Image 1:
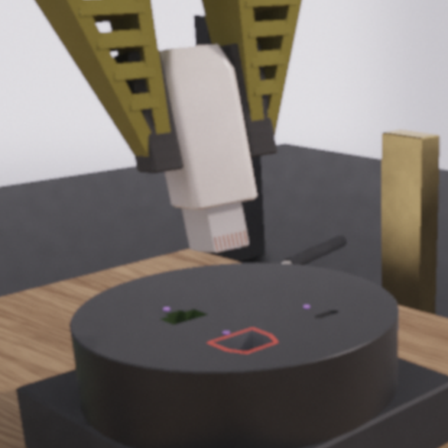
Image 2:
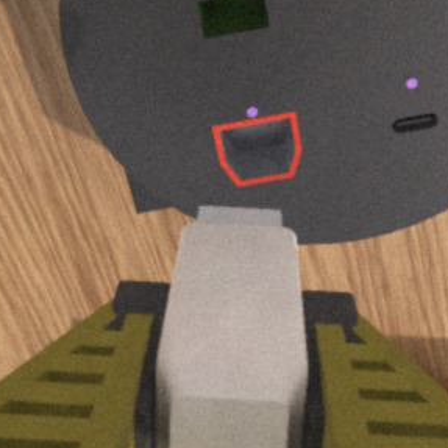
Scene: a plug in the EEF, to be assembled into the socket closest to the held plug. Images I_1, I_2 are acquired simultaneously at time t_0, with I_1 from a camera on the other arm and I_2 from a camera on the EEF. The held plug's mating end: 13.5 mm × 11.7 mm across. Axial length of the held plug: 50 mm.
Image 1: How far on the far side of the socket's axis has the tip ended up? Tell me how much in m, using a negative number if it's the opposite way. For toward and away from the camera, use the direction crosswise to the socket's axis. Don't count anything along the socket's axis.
-0.003
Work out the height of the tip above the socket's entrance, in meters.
0.029 m
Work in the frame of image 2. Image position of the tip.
(238, 238)
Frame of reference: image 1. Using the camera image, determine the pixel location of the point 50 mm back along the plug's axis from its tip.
(184, 50)
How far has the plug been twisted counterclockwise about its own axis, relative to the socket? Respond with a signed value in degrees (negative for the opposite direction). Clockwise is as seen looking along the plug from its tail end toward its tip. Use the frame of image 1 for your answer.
-13
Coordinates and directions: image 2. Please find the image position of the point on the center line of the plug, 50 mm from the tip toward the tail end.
(228, 444)
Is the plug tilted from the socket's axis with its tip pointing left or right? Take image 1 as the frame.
Right
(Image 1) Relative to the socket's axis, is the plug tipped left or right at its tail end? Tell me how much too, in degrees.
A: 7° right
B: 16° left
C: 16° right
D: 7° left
D
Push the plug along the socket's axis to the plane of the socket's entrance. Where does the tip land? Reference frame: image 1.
(229, 346)
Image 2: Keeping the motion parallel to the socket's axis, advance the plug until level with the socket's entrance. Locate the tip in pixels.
(232, 153)
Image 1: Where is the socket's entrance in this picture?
(246, 341)
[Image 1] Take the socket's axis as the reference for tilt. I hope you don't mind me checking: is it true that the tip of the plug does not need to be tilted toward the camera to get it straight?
Yes
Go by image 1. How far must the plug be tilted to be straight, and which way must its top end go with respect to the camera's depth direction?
6 degrees, top end toward the camera
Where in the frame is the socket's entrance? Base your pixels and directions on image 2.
(259, 151)
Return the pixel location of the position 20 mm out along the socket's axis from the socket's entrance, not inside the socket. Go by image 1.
(242, 273)
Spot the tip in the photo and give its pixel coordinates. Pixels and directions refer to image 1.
(223, 246)
